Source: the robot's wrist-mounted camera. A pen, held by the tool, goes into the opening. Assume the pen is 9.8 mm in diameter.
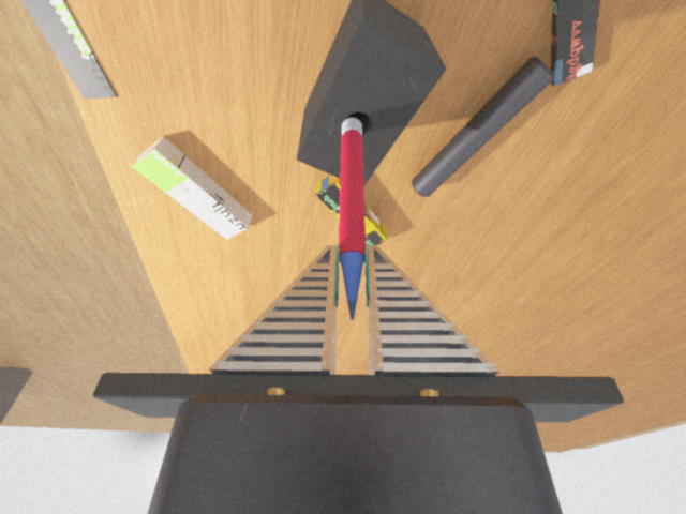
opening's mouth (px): [358, 125]
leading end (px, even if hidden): [351, 126]
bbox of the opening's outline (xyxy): [345, 112, 370, 136]
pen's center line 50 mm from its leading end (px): [352, 195]
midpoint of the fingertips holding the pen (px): [352, 252]
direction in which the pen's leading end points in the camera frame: [0.02, -0.81, 0.59]
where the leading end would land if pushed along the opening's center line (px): [351, 125]
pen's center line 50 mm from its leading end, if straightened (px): [354, 189]
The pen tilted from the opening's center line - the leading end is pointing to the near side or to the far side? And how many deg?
near side, 3.9 deg
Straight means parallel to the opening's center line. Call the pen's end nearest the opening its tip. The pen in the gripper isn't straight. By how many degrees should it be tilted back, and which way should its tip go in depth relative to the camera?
3.9°, tip away from the camera
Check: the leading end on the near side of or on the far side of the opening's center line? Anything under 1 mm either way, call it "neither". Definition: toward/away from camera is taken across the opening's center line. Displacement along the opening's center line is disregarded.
neither
